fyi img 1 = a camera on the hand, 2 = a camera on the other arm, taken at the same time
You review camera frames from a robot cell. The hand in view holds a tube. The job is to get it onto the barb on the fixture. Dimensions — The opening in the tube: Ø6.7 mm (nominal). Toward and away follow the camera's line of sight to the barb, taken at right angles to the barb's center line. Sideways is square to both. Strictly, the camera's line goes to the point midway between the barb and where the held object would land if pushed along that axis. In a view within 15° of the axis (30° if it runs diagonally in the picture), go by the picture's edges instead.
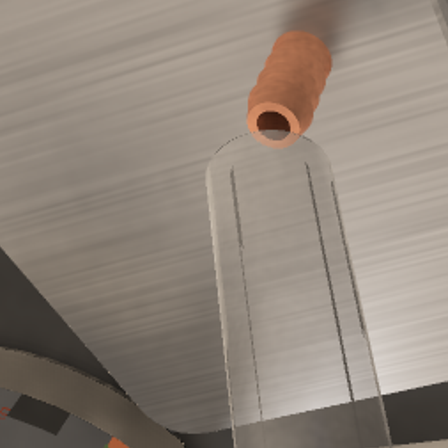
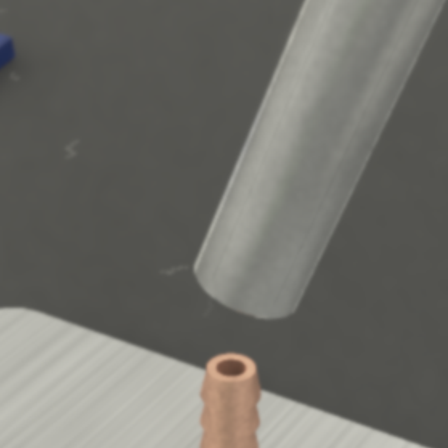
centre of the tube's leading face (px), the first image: (270, 175)
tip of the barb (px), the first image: (273, 125)
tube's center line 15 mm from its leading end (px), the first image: (291, 306)
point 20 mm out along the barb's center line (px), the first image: (218, 254)
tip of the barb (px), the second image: (231, 367)
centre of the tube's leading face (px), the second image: (244, 288)
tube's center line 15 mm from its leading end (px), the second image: (305, 153)
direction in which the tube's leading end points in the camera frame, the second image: [-0.31, 0.77, 0.55]
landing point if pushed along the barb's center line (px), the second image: (242, 361)
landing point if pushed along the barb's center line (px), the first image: (290, 124)

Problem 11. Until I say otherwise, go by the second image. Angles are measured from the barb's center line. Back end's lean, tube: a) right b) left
a

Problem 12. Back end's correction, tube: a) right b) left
b

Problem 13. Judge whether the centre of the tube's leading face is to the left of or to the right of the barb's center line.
right

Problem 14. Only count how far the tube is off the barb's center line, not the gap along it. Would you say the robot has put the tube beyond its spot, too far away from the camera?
Yes

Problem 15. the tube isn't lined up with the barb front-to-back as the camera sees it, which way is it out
back, away from the camera

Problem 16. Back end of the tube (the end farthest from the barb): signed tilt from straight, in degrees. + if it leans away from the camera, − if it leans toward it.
3°

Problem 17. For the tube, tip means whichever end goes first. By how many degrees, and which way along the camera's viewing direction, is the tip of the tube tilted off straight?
3° toward the camera

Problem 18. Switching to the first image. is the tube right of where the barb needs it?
yes

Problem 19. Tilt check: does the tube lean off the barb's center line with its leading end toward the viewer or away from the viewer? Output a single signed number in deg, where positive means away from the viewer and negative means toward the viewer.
-3

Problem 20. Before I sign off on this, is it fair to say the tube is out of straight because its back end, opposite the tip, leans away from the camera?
Yes
